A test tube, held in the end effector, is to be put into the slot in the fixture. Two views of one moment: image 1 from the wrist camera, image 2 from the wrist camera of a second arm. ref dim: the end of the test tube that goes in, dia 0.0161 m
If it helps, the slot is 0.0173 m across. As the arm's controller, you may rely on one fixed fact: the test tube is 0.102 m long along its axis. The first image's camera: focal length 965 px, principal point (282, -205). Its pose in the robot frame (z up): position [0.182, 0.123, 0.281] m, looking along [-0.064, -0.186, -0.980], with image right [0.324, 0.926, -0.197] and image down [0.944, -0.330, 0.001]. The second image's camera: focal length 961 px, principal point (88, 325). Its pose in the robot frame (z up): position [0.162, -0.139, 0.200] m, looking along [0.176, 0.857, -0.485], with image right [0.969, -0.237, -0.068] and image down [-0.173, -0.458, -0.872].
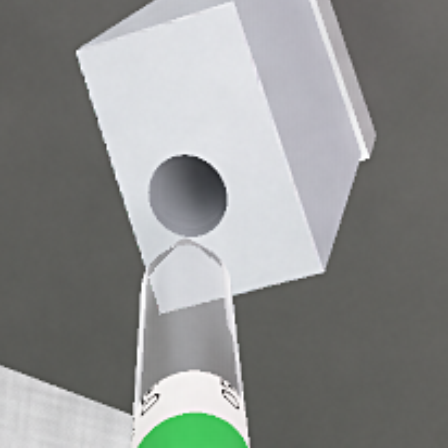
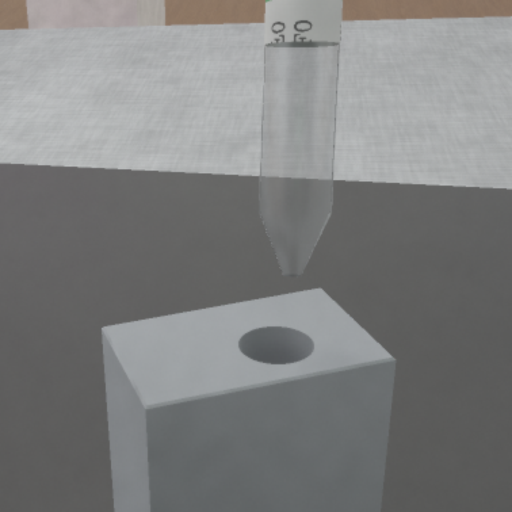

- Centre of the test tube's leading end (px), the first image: (185, 248)
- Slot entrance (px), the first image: (187, 195)
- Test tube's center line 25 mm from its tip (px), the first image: (187, 323)
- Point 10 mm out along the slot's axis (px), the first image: (172, 216)
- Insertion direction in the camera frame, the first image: [0.20, 0.00, 0.98]
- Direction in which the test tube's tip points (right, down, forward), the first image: [-0.11, -0.04, 0.99]
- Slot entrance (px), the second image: (276, 344)
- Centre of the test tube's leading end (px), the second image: (292, 275)
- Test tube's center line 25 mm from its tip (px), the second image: (296, 163)
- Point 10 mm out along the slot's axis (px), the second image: (277, 306)
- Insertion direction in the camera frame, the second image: [0.07, 0.87, 0.48]
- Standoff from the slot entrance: 15.7 mm
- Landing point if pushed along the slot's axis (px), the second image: (289, 335)
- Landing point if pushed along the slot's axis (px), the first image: (207, 214)
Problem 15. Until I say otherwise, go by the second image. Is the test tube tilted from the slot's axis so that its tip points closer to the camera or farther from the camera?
Closer
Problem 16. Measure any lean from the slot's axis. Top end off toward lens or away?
away
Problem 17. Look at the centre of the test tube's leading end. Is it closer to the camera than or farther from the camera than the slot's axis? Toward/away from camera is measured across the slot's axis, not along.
Farther
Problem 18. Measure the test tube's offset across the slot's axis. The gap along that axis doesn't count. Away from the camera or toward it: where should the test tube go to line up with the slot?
Toward it
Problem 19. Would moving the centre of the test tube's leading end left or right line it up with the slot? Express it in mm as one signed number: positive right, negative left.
-3.0
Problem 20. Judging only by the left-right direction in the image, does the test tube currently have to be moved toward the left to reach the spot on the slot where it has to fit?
Yes
